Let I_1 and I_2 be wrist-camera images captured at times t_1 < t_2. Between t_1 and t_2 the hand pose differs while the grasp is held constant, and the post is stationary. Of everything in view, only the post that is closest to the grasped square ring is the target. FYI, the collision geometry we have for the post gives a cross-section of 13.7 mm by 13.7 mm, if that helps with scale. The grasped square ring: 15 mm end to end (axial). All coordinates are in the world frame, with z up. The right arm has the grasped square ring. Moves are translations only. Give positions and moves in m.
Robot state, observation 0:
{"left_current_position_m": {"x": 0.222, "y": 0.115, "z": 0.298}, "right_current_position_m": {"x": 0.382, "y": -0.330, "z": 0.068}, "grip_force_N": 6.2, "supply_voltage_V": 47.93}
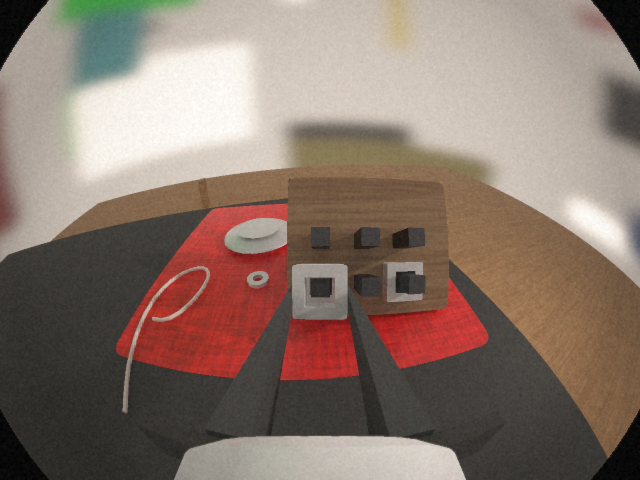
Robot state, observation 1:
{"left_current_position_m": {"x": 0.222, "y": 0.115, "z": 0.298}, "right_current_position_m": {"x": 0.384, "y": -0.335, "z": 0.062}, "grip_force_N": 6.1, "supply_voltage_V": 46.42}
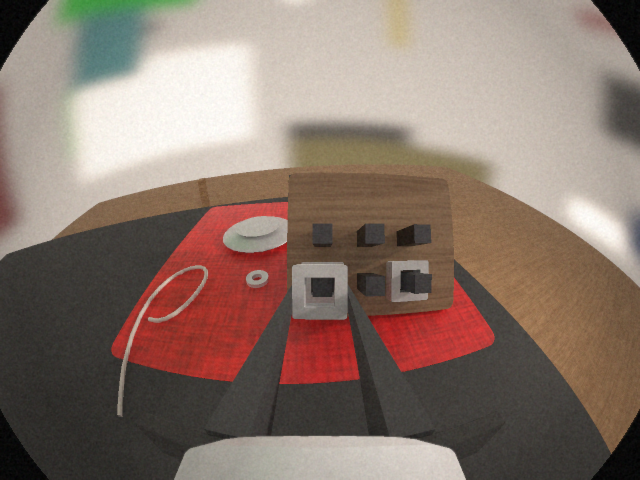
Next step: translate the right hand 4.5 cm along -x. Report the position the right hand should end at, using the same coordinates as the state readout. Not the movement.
{"x": 0.339, "y": -0.335, "z": 0.062}

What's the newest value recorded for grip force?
6.1 N

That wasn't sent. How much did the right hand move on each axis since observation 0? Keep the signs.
{"x": 0.002, "y": -0.005, "z": -0.006}

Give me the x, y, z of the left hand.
{"x": 0.222, "y": 0.115, "z": 0.298}
